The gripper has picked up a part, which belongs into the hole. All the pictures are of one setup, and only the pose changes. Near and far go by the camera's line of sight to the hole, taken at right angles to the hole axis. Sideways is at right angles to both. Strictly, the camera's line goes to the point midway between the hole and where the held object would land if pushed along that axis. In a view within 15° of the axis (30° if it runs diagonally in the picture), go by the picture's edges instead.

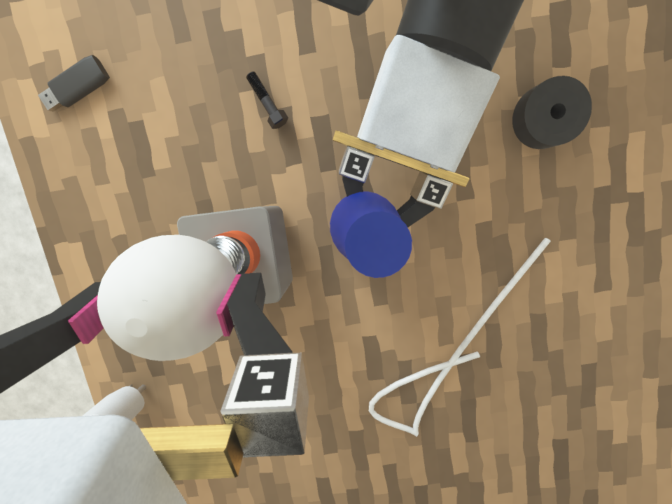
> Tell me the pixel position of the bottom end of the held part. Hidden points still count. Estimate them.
(224, 255)
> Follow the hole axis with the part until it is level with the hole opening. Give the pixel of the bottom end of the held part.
(225, 255)
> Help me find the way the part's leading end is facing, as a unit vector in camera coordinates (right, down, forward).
[0.00, -0.28, 0.96]

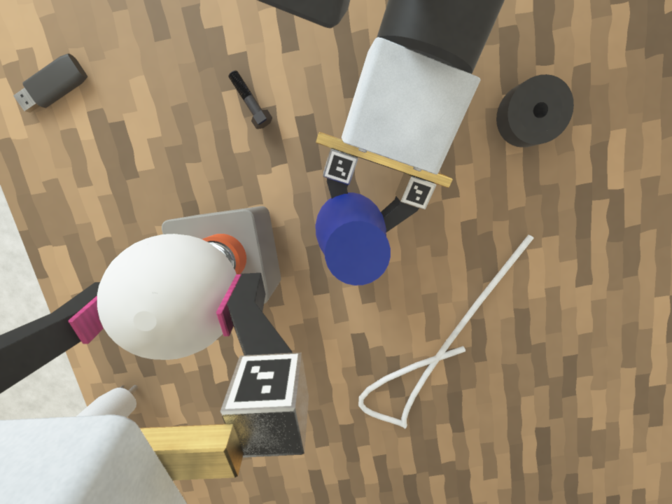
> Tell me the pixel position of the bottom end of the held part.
(213, 262)
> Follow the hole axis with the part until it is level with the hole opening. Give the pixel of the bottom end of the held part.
(214, 261)
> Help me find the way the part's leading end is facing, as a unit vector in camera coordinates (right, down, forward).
[-0.13, -0.20, 0.97]

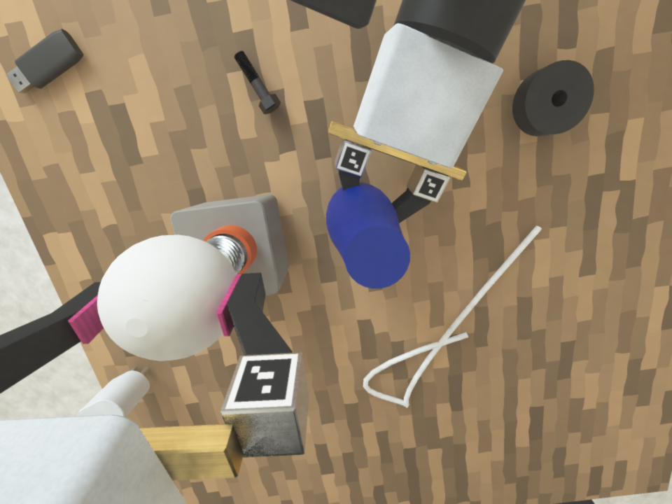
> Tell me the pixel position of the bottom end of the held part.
(224, 255)
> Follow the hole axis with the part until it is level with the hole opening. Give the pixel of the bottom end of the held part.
(225, 254)
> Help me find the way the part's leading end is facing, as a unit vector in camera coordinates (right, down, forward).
[0.00, -0.28, 0.96]

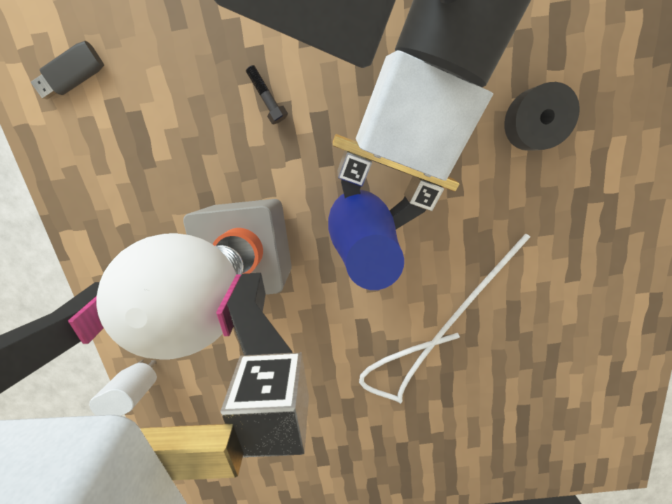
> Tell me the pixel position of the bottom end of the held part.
(223, 265)
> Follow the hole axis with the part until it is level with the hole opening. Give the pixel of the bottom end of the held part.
(232, 257)
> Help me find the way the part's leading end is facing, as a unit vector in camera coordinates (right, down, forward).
[-0.02, -0.17, 0.99]

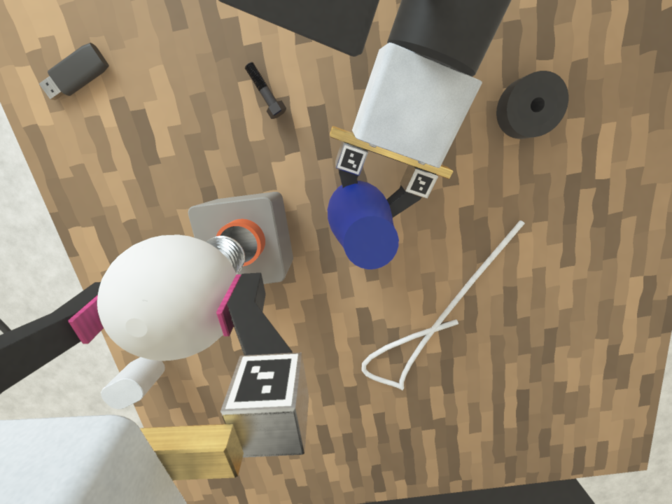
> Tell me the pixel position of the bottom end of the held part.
(224, 255)
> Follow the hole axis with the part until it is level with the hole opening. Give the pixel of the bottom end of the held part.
(237, 244)
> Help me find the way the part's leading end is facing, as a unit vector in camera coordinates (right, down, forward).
[0.00, -0.28, 0.96]

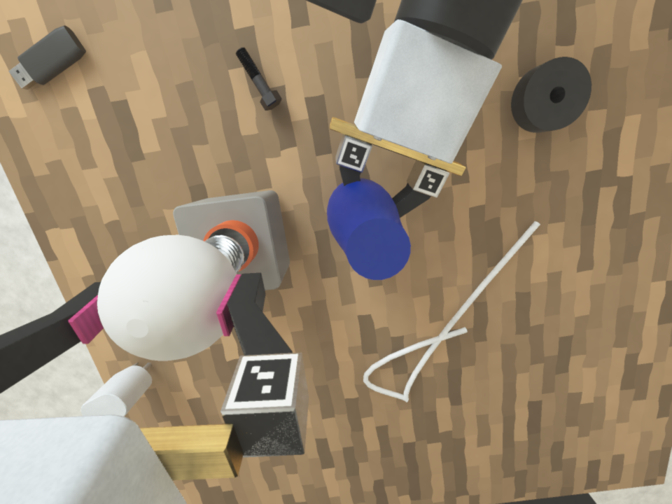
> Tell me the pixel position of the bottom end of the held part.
(223, 255)
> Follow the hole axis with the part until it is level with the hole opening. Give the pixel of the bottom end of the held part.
(226, 252)
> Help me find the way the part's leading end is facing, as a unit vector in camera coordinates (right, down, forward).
[-0.01, -0.29, 0.96]
